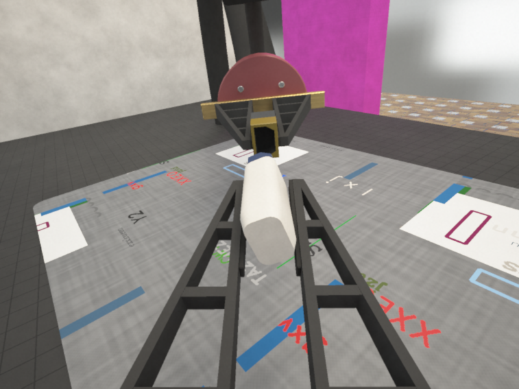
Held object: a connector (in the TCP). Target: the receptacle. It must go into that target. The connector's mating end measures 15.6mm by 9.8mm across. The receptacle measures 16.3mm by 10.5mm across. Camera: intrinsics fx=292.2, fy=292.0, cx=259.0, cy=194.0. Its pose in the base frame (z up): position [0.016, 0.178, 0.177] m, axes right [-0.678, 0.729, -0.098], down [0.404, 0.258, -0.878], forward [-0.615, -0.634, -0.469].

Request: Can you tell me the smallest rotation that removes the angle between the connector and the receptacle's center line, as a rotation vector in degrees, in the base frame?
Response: [0, 0, 0]

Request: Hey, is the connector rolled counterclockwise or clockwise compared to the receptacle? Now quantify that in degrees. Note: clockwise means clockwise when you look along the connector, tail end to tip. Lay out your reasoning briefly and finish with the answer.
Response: Across its tip, its midline runs from (255, 172) to (275, 164)
Matched to the receptacle, that would run from (254, 169) to (276, 167)
So it's rolled about 17° counterclockwise
Answer: 17 degrees counterclockwise

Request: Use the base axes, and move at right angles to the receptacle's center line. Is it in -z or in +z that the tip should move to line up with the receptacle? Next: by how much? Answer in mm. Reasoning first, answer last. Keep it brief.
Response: Move right ≈ 0.7 mm, along [-0.68, 0.73, -0.03]
Move away from the camera ≈ -2.3 mm, along [0.01, -0.03, -1.00]
z: 0.7 × -0.03 + -2.3 × -1.0 = 2.3 mm
Answer: 2.3 mm +z

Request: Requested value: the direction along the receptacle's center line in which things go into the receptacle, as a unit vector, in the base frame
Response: [-0.73, -0.68, 0.01]

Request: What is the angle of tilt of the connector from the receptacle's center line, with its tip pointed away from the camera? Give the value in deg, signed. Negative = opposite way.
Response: 0

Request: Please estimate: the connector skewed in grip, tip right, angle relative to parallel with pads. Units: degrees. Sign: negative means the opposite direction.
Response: -1

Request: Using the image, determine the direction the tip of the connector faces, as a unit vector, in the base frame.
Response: [-0.73, -0.68, 0.01]

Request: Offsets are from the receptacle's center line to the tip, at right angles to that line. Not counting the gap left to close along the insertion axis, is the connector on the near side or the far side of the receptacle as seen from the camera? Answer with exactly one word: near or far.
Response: far

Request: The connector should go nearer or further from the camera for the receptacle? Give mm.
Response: Nearer, 2.3 mm.
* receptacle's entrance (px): (265, 141)
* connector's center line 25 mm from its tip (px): (266, 195)
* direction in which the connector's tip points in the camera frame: [0.00, -0.48, 0.88]
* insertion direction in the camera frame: [0.00, -0.48, 0.88]
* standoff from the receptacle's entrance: 29.7 mm
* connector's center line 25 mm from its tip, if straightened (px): (266, 195)
